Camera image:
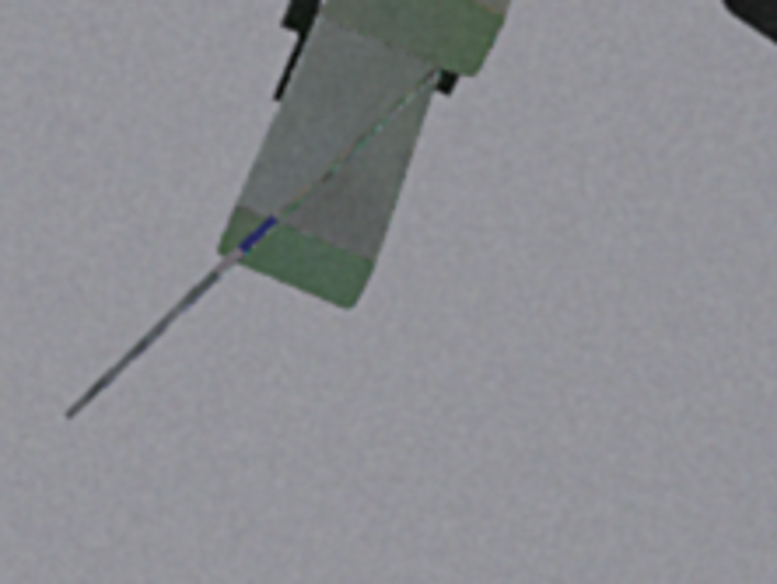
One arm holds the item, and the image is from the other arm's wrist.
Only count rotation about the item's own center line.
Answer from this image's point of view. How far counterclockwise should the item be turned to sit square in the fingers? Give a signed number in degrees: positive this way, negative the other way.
17

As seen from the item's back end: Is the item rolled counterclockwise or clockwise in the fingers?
Counterclockwise
